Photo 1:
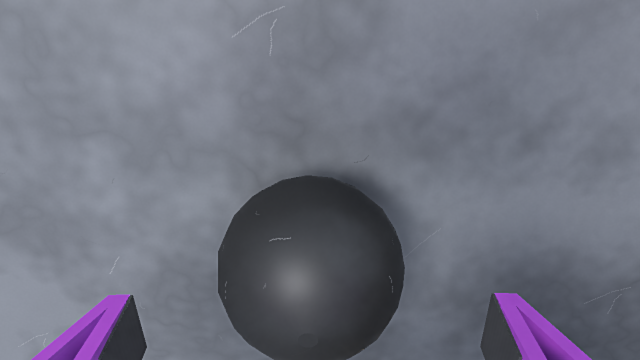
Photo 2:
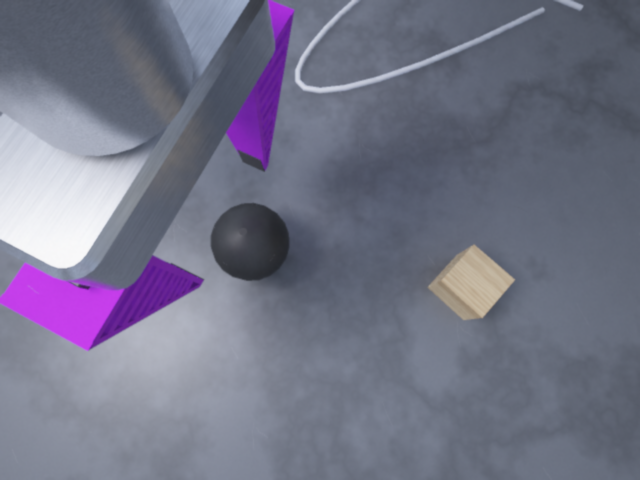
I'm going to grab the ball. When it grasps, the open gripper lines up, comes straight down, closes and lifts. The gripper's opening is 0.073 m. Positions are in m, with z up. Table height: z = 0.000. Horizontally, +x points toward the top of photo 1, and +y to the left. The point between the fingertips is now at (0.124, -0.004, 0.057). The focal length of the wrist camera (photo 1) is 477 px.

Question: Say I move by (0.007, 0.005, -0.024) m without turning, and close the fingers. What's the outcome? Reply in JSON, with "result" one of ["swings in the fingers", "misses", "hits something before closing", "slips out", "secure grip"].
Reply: {"result": "slips out"}
